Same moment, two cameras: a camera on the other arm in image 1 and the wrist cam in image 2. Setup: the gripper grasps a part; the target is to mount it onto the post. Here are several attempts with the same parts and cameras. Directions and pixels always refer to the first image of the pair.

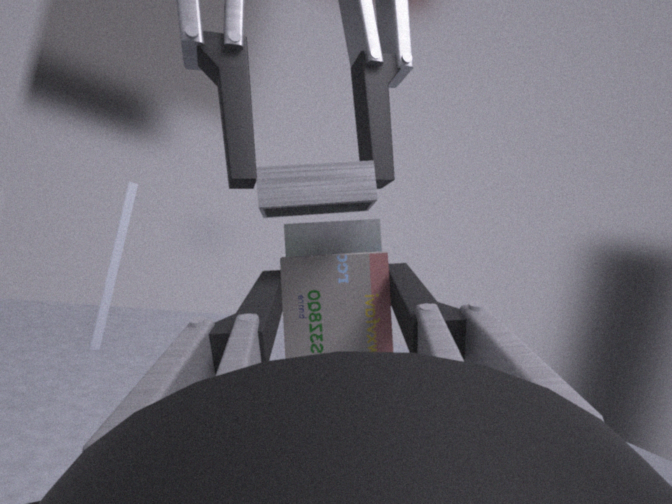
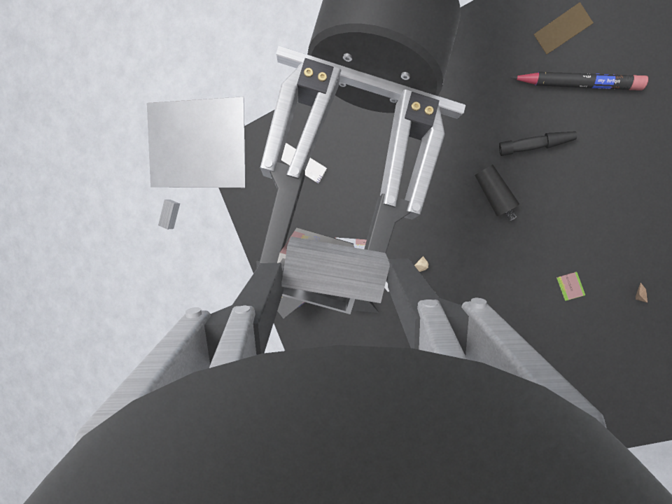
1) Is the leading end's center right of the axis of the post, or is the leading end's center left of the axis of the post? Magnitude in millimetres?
left, 5.7 mm
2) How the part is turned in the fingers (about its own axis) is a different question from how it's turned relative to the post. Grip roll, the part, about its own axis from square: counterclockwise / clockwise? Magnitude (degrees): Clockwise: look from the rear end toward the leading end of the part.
clockwise, 12 degrees
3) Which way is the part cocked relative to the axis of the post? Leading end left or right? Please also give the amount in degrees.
right, 2 degrees
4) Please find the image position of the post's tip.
(332, 222)

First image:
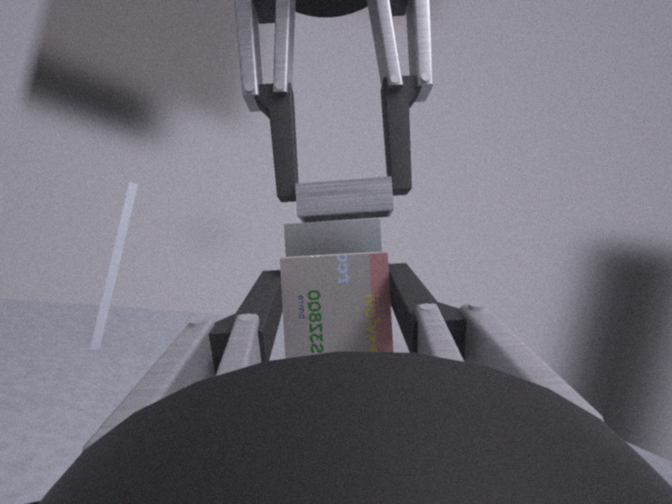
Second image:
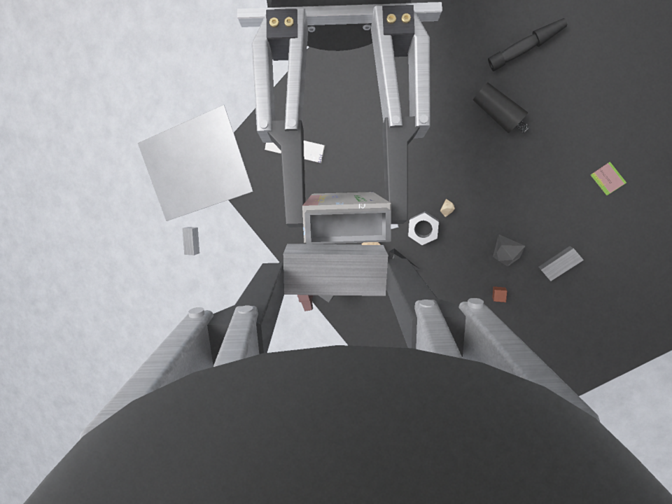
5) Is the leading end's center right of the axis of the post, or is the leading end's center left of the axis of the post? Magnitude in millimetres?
right, 6.5 mm
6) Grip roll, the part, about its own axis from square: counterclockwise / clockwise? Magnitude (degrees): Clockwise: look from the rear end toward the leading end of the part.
clockwise, 3 degrees
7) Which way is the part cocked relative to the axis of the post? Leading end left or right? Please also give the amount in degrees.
0 degrees
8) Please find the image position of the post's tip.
(332, 222)

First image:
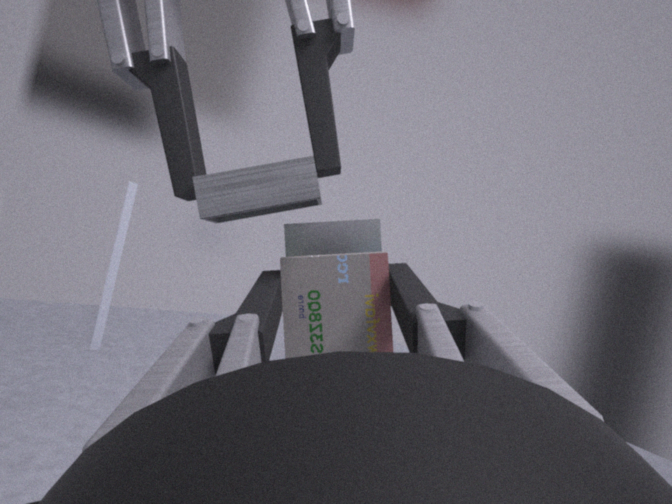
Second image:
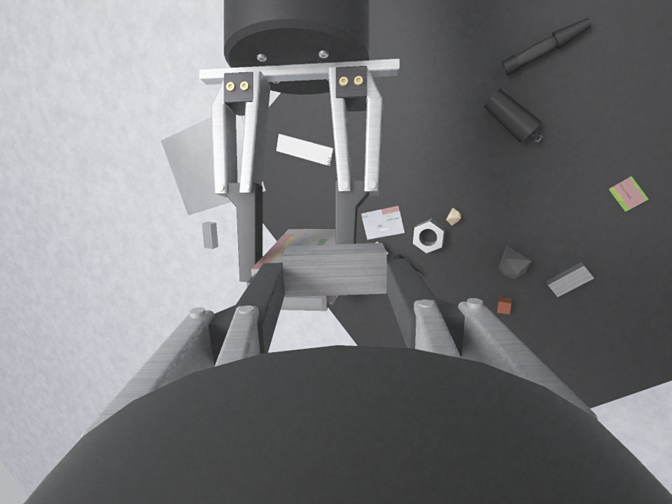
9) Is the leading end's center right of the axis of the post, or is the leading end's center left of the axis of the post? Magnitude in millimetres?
left, 27.5 mm
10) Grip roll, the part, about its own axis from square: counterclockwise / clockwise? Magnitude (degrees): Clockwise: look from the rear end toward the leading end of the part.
0 degrees
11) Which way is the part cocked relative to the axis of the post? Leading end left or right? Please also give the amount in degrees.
right, 7 degrees
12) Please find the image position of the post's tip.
(332, 222)

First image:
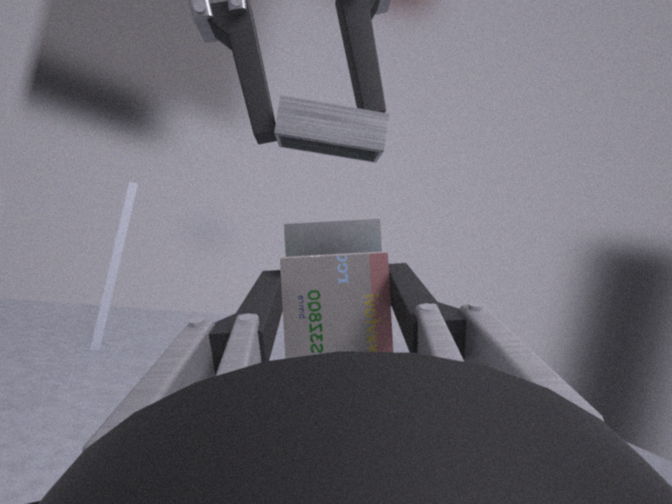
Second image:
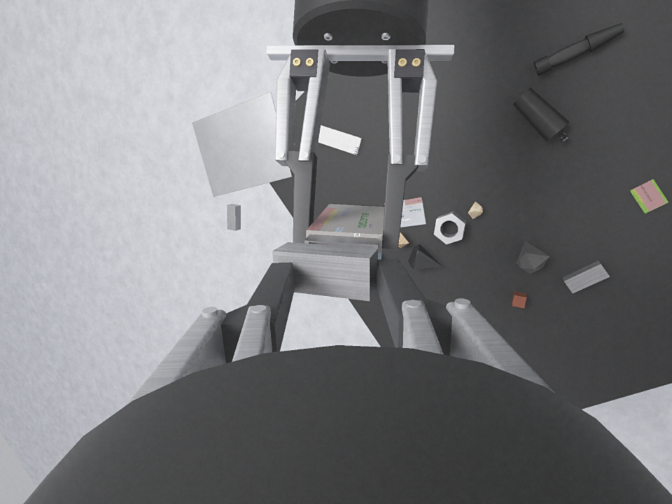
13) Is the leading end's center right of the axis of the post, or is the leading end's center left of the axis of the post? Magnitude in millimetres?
right, 0.3 mm
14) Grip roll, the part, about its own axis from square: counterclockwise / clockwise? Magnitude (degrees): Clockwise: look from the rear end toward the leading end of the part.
0 degrees
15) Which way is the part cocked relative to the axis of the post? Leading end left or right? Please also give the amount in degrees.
left, 12 degrees
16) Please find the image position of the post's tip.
(332, 222)

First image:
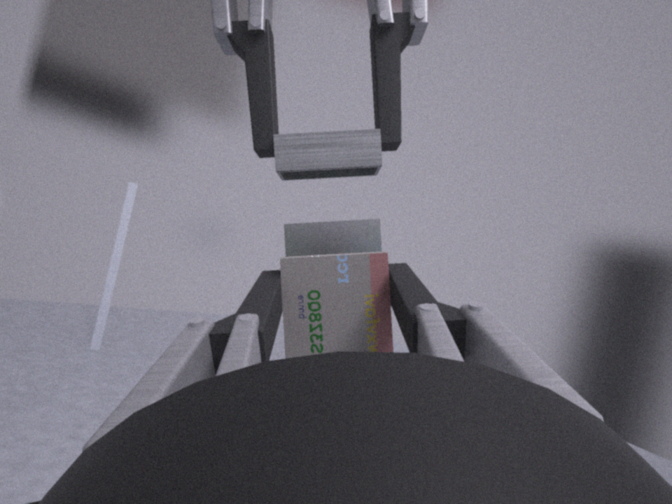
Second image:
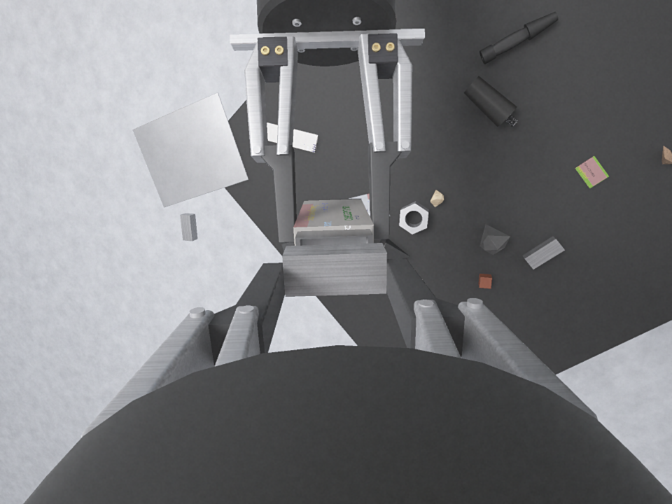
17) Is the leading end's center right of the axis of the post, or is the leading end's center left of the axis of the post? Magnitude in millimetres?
0.0 mm
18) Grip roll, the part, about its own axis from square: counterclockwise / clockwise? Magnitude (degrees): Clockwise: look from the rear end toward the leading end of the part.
0 degrees
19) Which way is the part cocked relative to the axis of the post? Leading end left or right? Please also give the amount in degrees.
0 degrees
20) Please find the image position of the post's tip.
(332, 222)

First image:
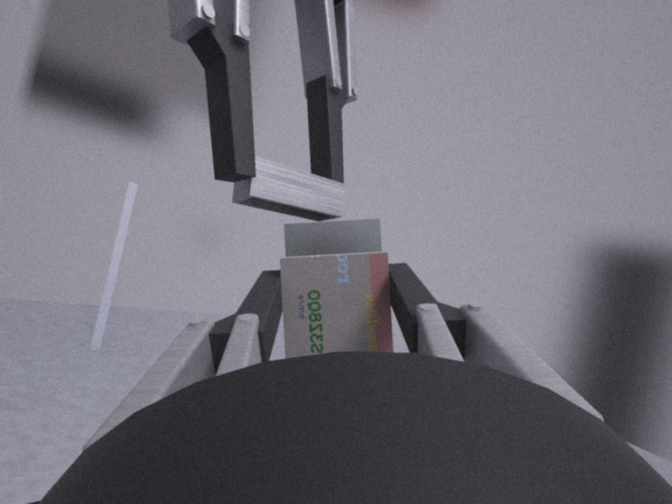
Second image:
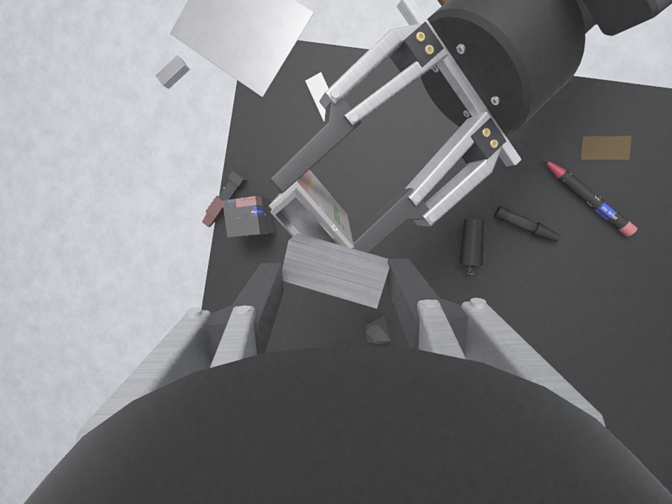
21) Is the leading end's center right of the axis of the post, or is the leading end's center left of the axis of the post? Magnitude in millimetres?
left, 18.8 mm
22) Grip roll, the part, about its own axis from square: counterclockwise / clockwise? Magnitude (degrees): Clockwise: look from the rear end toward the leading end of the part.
clockwise, 16 degrees
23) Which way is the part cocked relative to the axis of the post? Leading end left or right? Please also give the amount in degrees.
left, 8 degrees
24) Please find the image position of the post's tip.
(332, 222)
